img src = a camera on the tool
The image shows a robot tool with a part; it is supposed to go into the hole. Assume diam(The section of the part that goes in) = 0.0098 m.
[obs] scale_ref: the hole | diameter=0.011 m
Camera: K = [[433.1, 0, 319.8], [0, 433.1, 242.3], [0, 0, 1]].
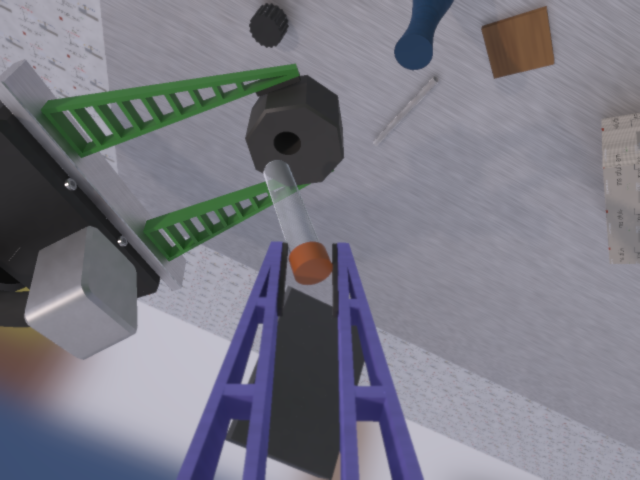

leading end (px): (276, 170)
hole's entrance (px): (287, 143)
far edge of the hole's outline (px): (285, 154)
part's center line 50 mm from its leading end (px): (313, 271)
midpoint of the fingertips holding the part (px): (310, 246)
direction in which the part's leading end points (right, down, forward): [-0.28, -0.70, 0.65]
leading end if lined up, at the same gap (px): (284, 169)
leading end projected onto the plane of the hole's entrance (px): (279, 143)
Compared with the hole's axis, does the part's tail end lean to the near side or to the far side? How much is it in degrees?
near side, 3°
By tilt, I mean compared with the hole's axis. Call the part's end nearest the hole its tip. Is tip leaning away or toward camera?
away
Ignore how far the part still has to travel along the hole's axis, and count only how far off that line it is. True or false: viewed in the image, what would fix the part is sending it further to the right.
True
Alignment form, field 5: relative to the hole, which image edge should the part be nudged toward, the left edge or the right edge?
Right edge
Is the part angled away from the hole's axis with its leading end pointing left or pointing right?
left
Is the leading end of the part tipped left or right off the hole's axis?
left
